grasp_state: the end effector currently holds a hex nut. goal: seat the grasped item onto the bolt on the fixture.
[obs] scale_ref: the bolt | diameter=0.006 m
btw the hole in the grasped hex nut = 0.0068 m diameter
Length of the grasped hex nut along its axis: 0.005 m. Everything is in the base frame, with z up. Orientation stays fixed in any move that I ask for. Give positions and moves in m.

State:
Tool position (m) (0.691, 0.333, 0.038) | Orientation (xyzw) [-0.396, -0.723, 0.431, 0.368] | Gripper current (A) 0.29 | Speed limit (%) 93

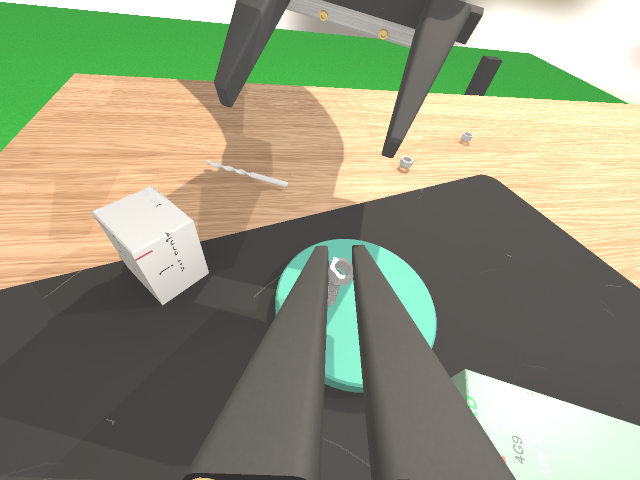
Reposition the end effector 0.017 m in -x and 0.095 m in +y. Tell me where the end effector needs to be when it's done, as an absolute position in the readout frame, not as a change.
(0.674, 0.428, 0.038)
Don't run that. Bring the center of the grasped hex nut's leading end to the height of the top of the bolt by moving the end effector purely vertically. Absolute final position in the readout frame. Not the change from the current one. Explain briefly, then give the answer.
Now at (0.691, 0.333, 0.038)
Move by (0.000, 0.000, -0.004)
x: 0.691 + 0.000 = 0.691
y: 0.333 + 0.000 = 0.333
z: 0.038 - 0.004 = 0.034
Final answer: (0.691, 0.333, 0.034)
